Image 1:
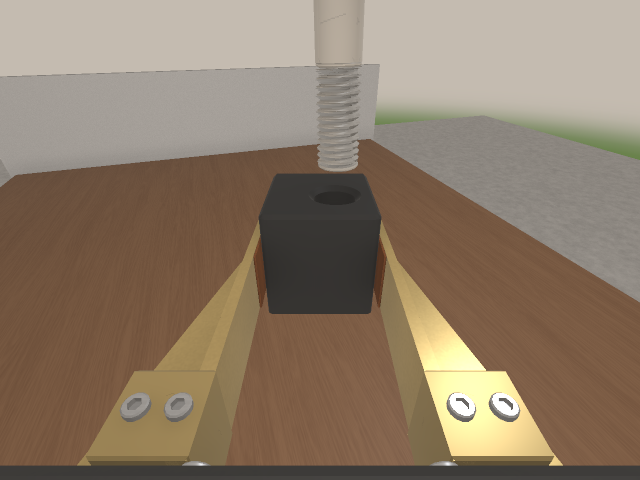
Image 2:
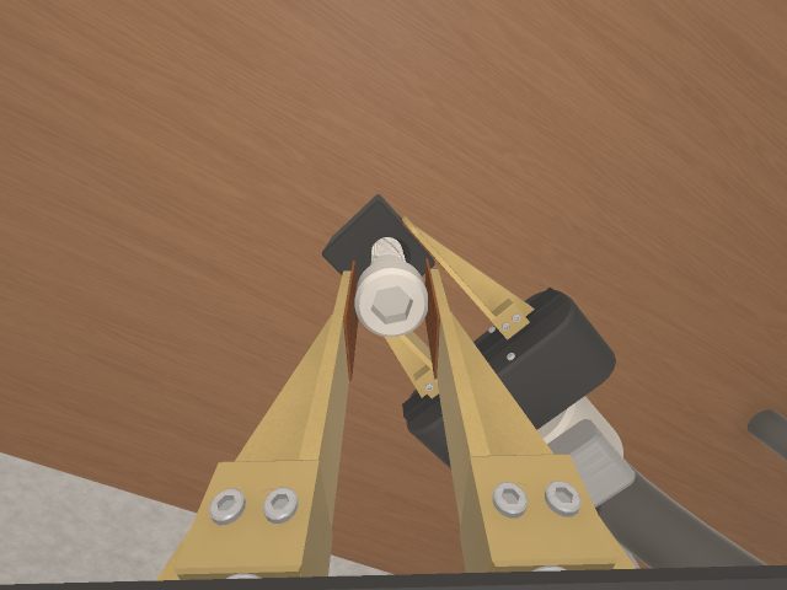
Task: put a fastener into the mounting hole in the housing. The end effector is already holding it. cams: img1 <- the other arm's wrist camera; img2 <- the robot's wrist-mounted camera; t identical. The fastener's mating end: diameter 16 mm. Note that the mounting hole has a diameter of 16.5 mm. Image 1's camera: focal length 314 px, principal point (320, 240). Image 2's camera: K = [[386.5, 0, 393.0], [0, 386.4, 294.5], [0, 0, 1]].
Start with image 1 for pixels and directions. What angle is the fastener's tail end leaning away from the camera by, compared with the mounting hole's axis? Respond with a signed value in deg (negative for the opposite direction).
-1
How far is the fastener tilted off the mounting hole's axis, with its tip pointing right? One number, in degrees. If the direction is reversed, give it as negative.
+1
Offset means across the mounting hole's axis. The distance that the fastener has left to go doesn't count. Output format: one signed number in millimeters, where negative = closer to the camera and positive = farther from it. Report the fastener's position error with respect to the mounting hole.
5.2
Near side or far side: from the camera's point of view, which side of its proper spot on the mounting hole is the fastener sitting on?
Far side
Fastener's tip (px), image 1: (337, 165)
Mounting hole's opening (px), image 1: (334, 194)
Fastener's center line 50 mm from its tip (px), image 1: (339, 5)
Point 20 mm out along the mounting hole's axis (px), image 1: (336, 141)
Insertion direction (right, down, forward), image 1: [0.00, 0.86, 0.50]
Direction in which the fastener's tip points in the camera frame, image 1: [0.02, 0.85, 0.52]
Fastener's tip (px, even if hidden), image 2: (387, 252)
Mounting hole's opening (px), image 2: (391, 256)
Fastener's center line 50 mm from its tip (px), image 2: (390, 284)
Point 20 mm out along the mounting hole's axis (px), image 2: (393, 266)
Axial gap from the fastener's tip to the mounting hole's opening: 0.98 cm
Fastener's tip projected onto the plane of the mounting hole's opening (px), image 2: (386, 248)
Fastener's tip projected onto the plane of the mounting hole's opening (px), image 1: (337, 189)
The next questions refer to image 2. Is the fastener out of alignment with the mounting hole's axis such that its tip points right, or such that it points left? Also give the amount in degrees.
0°
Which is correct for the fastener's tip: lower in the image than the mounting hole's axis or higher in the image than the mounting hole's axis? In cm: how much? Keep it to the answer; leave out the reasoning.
Higher, 0.46 cm
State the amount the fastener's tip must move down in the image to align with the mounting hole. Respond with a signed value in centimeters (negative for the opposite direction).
+0.46
